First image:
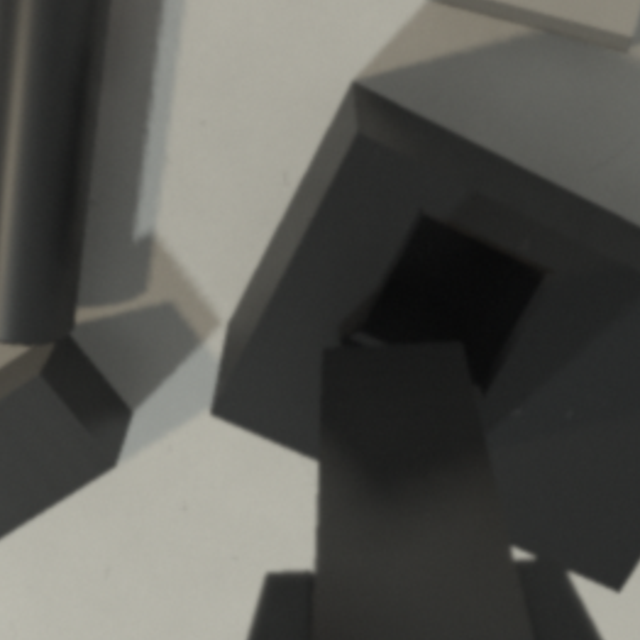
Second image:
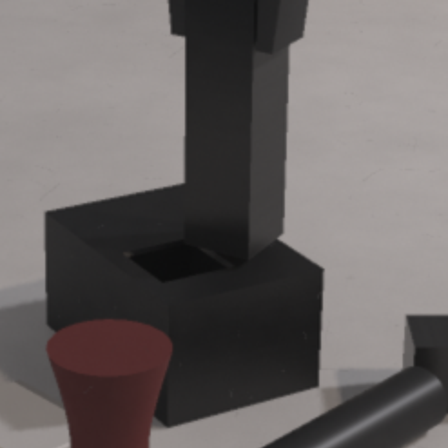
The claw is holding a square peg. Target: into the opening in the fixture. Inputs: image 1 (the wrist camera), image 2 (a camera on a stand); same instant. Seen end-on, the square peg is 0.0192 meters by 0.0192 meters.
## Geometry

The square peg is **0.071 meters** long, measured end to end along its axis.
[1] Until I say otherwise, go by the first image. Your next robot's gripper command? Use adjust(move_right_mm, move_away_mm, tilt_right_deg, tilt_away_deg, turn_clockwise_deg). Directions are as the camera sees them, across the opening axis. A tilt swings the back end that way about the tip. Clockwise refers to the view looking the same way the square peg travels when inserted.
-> adjust(10.6, -12.7, 0, 2, 29)

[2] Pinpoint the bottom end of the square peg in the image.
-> (394, 408)

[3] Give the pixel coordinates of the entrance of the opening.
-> (453, 305)

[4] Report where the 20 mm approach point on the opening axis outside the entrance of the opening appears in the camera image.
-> (468, 363)

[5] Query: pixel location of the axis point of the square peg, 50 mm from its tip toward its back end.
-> (413, 608)

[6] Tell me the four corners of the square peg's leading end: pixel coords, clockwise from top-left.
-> (322, 347), (461, 342), (463, 467), (328, 473)

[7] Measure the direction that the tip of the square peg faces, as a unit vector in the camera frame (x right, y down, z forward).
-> [-0.04, -0.31, 0.95]

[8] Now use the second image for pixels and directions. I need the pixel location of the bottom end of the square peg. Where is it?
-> (234, 238)

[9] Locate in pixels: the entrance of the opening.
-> (177, 259)

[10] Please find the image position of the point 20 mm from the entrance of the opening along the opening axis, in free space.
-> (178, 187)

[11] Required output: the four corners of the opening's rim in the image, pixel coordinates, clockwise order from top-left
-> (126, 253), (191, 239), (229, 265), (163, 280)

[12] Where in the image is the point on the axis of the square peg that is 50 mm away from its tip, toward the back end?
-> (237, 57)

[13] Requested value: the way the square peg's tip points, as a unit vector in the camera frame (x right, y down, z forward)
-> [-0.02, 0.89, 0.45]

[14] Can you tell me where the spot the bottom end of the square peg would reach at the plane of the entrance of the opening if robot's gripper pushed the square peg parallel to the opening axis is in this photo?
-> (233, 248)

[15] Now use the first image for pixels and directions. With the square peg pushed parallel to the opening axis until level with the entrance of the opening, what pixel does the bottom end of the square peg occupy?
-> (393, 400)

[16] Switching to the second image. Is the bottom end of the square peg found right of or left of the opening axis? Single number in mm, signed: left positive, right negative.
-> -15

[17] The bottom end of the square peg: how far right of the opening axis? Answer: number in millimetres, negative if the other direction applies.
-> +15

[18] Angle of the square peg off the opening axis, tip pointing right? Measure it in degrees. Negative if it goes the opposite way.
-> 0
